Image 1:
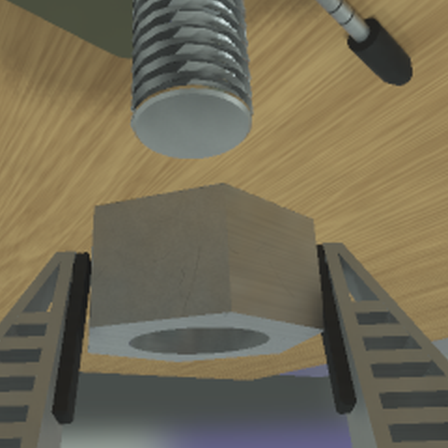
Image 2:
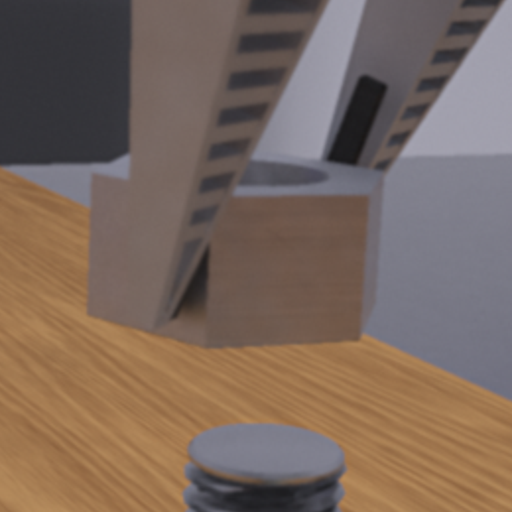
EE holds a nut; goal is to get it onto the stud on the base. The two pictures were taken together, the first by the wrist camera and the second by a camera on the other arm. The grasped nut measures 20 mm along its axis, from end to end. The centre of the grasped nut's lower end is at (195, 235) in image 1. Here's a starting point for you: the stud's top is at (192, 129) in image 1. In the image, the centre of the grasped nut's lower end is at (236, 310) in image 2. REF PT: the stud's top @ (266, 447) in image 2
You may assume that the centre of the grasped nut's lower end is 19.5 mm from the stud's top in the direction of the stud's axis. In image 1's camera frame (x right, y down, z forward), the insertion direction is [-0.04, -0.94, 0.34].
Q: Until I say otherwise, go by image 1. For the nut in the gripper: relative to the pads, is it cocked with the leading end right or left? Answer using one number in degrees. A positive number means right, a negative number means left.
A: 0
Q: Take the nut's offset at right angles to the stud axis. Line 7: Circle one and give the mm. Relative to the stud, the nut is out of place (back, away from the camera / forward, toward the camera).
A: Back, away from the camera, 6.3 mm
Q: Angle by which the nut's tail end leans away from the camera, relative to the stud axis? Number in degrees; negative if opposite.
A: +1
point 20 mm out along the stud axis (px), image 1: (195, 225)
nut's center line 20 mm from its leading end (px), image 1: (199, 340)
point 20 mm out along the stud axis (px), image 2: (275, 314)
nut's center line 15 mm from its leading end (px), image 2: (241, 208)
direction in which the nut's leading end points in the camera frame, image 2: [-0.06, 0.98, 0.17]
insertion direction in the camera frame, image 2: [-0.07, 0.98, 0.18]
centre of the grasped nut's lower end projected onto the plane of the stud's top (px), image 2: (229, 438)
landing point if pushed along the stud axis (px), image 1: (193, 147)
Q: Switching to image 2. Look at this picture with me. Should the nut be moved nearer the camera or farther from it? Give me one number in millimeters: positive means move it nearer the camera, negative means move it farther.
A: +2.9 mm
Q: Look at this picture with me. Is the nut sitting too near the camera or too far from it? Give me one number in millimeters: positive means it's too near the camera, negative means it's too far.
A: -2.9 mm
